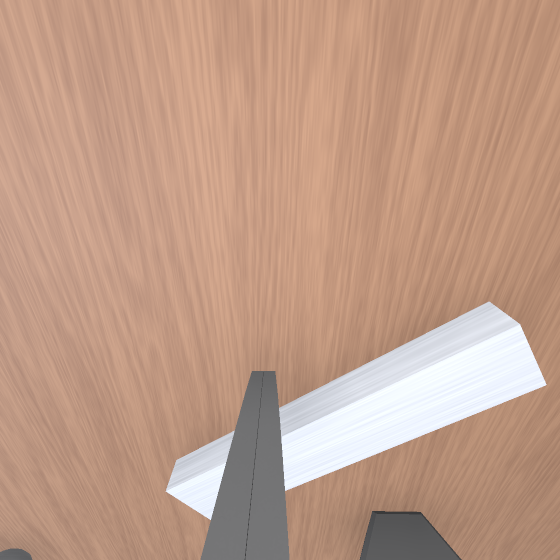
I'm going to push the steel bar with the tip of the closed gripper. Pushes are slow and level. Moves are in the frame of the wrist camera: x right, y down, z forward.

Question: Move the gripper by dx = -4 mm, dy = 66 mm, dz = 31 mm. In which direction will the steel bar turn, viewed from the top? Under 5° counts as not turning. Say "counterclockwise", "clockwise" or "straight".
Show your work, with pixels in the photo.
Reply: The push goes from [264, 380] to [261, 466].
In the photo, it goes mostly down.
The center of mass is at [326, 429].
The push's line passes left of the center of mass.
Pushing down, left of the center of mass, turns it counterclockwise.
Answer: counterclockwise
